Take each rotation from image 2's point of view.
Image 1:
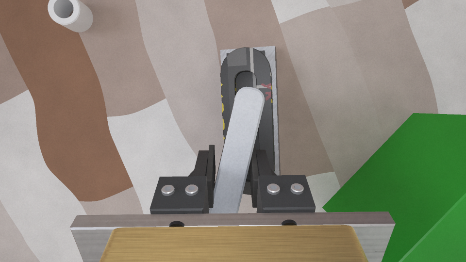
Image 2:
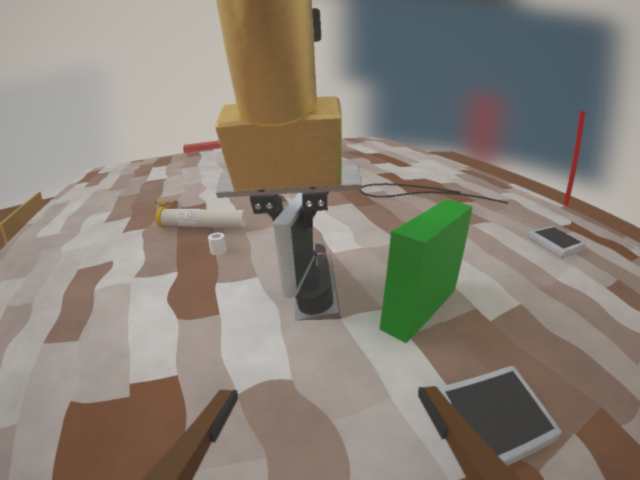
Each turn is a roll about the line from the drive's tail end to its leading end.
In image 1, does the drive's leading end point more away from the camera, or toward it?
Away
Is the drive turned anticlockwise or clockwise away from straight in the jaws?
Clockwise
